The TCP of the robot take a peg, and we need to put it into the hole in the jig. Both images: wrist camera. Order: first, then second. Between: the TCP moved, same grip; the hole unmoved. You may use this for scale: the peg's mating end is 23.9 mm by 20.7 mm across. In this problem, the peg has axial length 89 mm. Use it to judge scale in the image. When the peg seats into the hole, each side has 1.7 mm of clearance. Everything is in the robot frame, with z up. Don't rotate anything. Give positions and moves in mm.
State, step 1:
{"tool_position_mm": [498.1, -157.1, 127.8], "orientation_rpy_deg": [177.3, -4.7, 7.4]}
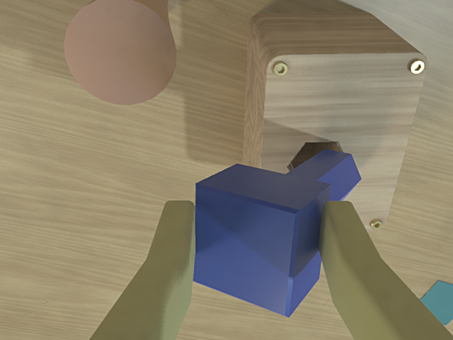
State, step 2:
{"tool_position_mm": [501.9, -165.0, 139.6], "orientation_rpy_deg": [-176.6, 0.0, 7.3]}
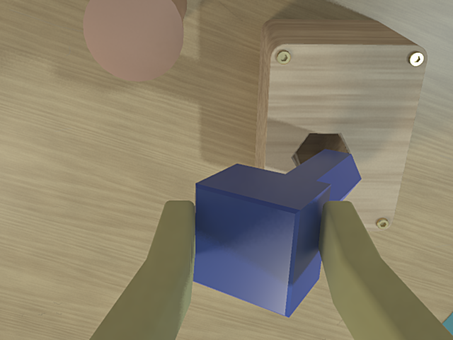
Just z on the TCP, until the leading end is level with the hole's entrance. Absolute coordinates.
[501.9, -165.0, 126.4]
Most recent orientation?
[-176.6, 0.0, 7.3]
